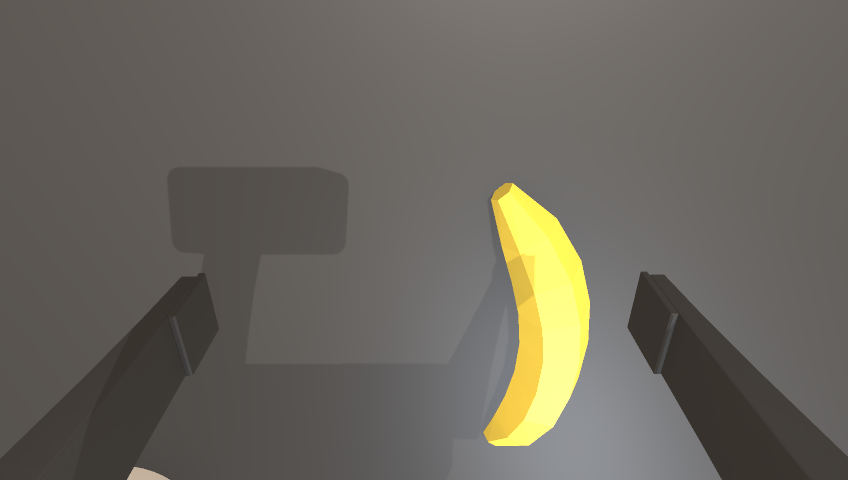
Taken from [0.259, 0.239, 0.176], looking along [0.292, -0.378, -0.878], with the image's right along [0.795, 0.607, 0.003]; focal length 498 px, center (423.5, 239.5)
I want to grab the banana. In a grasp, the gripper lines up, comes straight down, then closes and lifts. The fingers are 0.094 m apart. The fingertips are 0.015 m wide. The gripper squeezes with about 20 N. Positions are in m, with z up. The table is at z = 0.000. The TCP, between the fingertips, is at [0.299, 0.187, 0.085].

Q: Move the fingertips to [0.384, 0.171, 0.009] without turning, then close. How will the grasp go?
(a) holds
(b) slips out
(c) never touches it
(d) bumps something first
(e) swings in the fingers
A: a

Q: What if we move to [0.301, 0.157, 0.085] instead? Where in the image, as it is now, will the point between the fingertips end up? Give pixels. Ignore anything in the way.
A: [355, 383]

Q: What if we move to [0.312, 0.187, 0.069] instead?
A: [461, 288]

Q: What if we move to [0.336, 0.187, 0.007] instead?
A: [499, 229]

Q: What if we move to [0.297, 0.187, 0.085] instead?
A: [417, 297]
